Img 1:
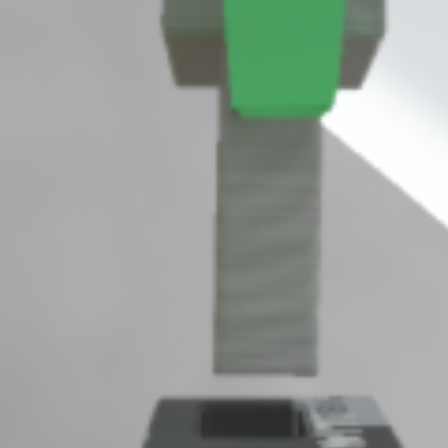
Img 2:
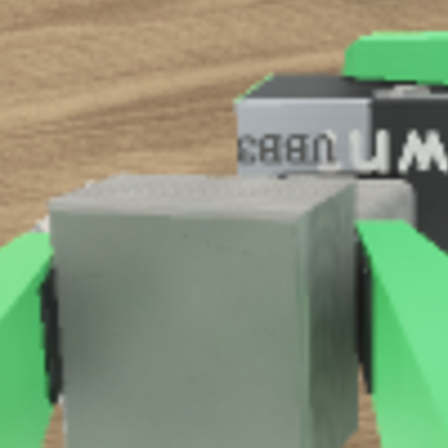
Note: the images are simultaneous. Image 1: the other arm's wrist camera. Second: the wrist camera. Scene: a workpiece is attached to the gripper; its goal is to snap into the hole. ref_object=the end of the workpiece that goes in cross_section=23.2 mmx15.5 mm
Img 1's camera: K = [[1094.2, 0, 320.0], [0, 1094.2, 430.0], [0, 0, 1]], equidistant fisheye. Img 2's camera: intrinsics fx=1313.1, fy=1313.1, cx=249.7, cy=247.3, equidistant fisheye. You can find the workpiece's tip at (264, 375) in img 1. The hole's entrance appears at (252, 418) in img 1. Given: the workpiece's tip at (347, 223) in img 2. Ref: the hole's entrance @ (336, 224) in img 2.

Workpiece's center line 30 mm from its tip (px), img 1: (268, 182)
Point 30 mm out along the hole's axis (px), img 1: (252, 227)
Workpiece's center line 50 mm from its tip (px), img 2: (239, 298)
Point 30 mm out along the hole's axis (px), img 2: (315, 268)
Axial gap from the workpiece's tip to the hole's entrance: 7.4 mm
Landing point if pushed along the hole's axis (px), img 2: (351, 213)
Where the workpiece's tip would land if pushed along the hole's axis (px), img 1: (264, 422)

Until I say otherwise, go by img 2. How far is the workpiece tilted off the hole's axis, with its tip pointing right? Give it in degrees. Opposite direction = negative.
10.7

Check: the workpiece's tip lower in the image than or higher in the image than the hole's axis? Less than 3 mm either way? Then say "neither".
neither

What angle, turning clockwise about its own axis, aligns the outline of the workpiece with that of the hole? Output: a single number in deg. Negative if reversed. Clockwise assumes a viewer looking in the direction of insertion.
0.0

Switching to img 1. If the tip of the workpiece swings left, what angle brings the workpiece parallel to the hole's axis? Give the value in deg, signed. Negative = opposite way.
-0.9

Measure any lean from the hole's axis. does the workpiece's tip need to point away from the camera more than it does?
yes

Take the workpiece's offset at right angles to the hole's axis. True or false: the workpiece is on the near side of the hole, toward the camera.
True

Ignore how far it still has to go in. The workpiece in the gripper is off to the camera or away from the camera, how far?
To the camera, 2.6 mm.

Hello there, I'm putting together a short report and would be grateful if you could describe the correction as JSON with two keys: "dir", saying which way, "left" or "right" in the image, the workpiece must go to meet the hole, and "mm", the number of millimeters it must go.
{"dir": "left", "mm": 1.9}

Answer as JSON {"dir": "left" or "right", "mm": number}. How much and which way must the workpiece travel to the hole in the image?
{"dir": "left", "mm": 1.9}
